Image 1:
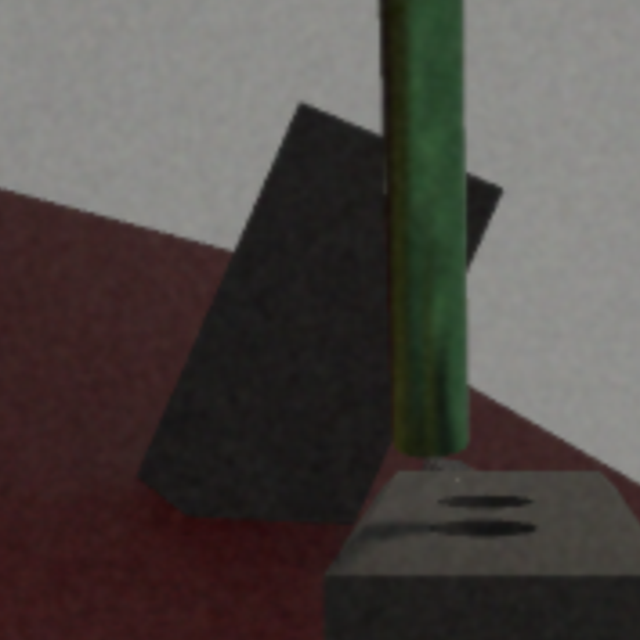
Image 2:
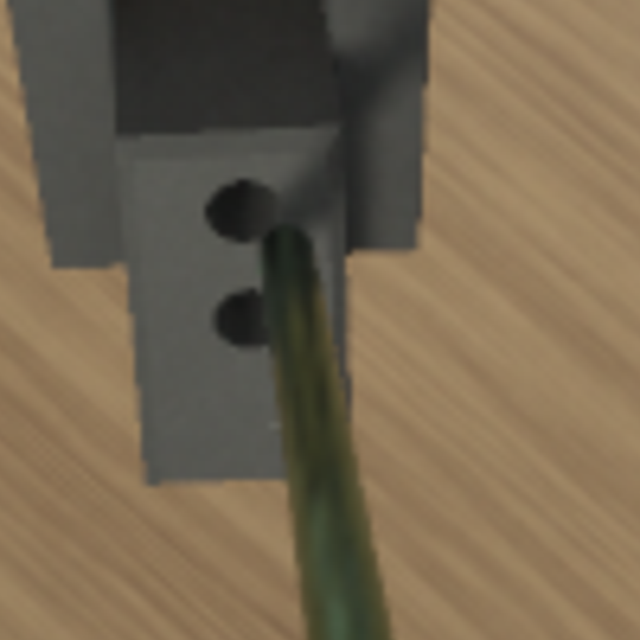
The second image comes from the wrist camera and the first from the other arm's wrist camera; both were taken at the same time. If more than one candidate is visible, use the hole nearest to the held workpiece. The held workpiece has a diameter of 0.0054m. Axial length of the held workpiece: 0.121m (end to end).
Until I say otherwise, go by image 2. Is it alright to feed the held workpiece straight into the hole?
No. Swing the held workpiece's back end 22 degrees away from the camera, pivoting on its tip. Shift the held workpiece 0.0037 m left. Then push it straight in.
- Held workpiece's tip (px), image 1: (430, 440)
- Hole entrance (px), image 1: (483, 528)
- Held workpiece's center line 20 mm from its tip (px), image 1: (424, 164)
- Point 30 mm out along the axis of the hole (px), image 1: (483, 100)
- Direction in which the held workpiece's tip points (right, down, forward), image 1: [0.00, 0.94, 0.33]
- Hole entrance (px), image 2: (244, 211)
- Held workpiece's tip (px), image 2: (286, 252)
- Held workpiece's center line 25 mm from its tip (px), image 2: (303, 355)
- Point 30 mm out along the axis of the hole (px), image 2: (263, 450)
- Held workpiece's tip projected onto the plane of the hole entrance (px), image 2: (282, 210)
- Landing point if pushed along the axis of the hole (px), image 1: (430, 527)
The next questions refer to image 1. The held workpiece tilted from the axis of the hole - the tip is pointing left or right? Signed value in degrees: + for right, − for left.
1
